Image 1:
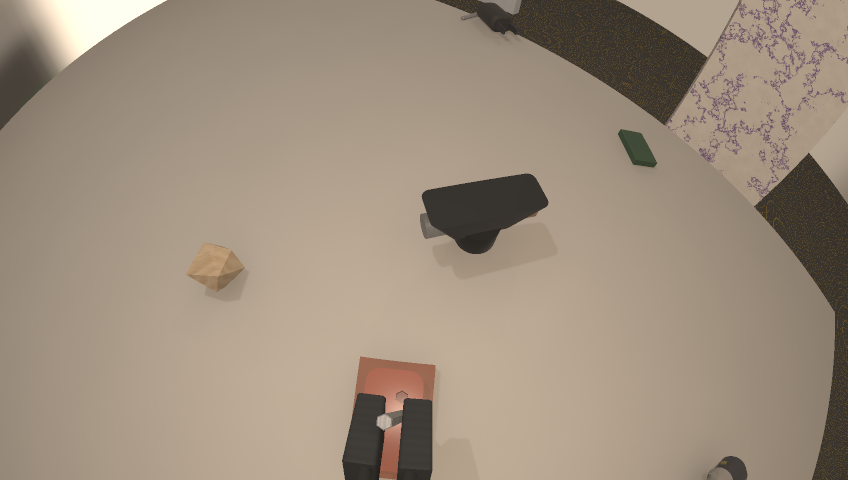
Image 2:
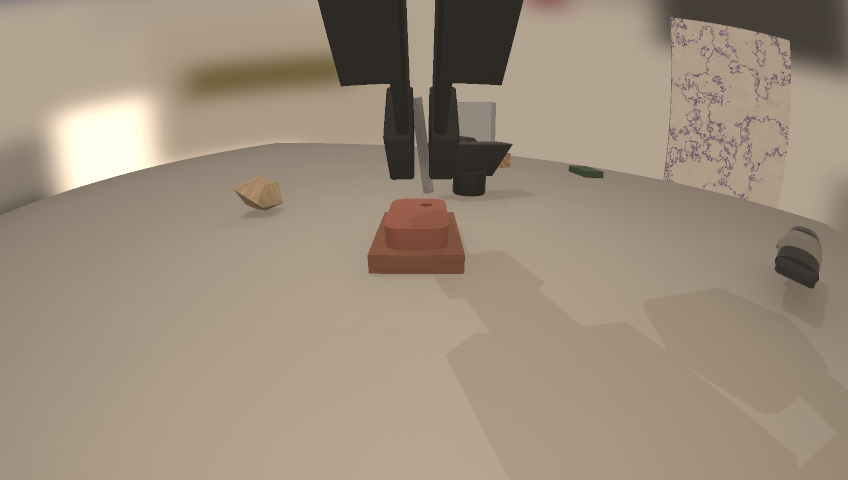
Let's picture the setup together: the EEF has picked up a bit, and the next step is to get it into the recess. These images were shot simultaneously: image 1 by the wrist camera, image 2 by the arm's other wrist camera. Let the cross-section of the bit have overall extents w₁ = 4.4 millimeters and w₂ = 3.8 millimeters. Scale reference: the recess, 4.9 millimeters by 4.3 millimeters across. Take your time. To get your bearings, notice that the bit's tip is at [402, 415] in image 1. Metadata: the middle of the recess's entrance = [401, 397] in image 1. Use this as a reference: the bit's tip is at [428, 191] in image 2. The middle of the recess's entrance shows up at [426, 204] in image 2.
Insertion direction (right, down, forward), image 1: [-0.06, 0.49, 0.87]
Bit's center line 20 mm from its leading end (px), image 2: [421, 137]
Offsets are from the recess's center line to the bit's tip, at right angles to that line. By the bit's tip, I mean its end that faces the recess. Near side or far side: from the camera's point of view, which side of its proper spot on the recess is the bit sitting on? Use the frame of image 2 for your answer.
Near side
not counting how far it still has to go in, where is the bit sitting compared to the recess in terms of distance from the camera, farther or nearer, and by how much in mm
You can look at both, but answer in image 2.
nearer, 6.9 mm
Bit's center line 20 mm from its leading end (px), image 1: [393, 419]
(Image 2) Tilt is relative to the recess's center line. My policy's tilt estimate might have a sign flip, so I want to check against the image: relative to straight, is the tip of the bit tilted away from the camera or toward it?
The tip is tilted away from the camera.
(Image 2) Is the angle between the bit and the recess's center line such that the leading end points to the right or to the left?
Right
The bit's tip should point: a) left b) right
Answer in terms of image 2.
a
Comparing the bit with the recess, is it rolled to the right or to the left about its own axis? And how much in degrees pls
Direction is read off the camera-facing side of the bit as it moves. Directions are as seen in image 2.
0.9 degrees right
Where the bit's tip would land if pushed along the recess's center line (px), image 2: [428, 209]
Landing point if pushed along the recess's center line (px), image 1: [402, 415]
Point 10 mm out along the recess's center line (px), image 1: [401, 395]
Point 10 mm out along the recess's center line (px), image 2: [426, 179]
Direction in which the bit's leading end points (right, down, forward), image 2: [0.13, 0.90, 0.41]
